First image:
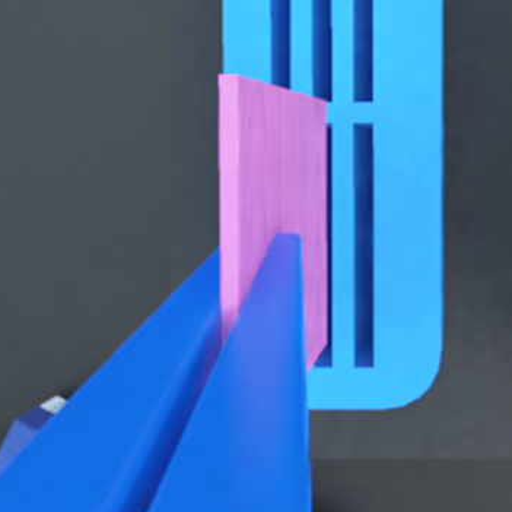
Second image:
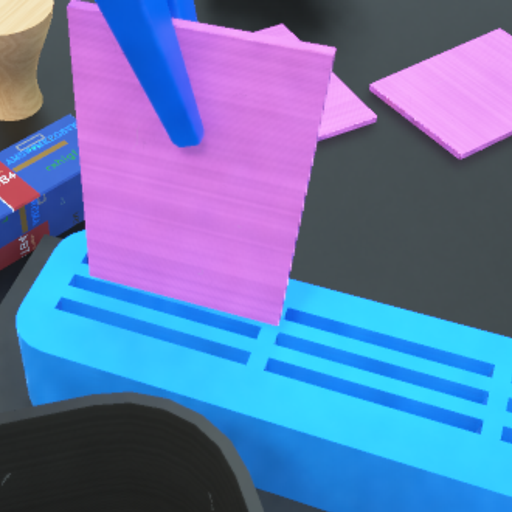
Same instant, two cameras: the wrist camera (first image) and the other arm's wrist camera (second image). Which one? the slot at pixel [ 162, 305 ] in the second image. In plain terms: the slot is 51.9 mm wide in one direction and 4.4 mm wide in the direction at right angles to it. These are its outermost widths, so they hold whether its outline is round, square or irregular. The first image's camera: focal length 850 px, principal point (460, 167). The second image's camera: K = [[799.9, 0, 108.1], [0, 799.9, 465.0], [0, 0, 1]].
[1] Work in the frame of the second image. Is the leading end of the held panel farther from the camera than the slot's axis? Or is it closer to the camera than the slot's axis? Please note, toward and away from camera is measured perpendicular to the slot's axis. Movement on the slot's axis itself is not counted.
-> Closer
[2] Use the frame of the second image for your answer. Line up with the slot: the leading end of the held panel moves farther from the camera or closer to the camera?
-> Farther
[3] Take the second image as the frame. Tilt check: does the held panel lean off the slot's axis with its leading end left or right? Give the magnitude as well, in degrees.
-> Right, 1°
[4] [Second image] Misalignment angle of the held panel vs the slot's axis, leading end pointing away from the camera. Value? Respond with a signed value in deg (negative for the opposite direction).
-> 0
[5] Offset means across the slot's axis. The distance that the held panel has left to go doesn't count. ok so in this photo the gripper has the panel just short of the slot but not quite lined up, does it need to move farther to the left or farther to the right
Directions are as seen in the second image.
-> farther to the left
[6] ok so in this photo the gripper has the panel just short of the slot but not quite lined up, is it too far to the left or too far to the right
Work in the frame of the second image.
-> too far to the right
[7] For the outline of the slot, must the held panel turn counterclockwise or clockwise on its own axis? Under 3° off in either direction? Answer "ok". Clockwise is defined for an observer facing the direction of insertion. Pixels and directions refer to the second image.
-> ok
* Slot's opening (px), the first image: (322, 245)
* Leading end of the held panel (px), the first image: (320, 222)
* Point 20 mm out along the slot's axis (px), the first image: (305, 256)
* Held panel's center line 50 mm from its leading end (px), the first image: (264, 255)
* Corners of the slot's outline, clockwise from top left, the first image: (311, 123), (332, 123), (332, 367), (312, 367)
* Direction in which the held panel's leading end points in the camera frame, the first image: [0.00, -0.03, 1.00]
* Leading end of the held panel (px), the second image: (182, 297)
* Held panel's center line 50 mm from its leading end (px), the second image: (191, 120)
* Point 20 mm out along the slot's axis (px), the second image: (165, 248)
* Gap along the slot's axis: 0.56 cm
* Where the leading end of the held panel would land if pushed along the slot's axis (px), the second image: (181, 312)
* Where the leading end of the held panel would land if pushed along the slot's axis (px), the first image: (325, 220)
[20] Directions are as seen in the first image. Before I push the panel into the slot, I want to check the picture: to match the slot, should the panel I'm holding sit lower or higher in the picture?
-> lower
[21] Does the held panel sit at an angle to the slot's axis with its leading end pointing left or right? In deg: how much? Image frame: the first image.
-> 0°
